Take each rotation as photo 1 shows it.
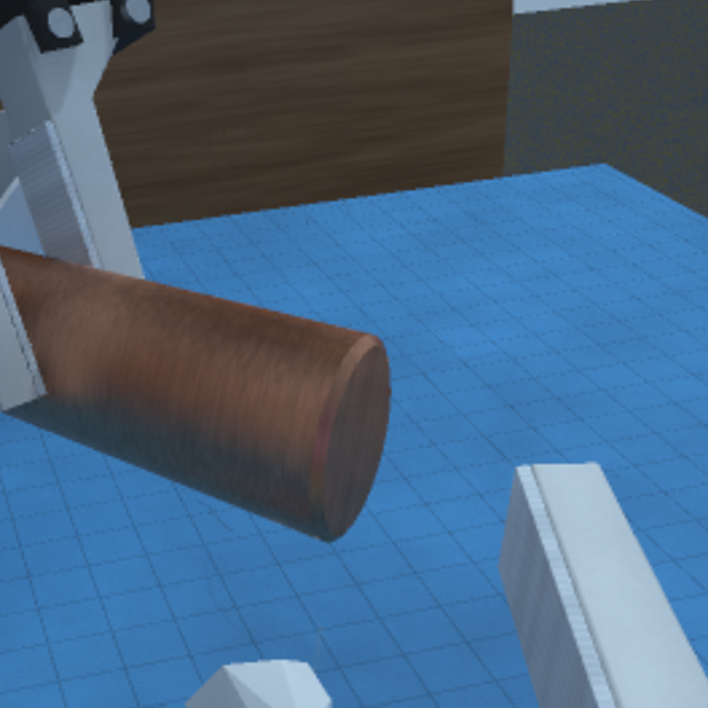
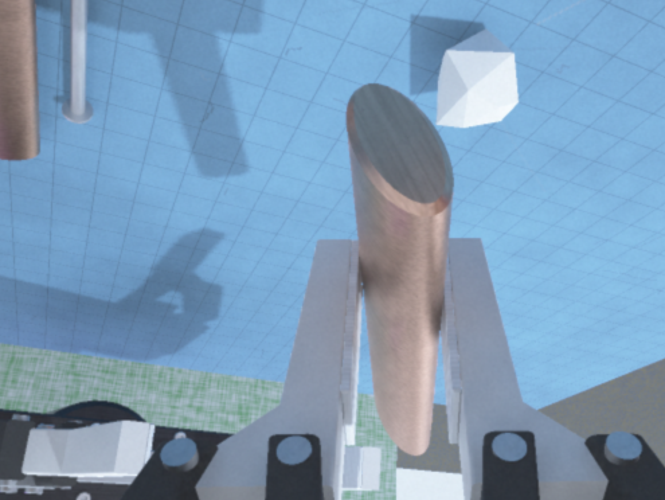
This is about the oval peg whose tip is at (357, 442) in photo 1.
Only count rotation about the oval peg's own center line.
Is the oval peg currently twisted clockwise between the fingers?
Yes
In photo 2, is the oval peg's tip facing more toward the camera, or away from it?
Away
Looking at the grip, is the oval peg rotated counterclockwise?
No
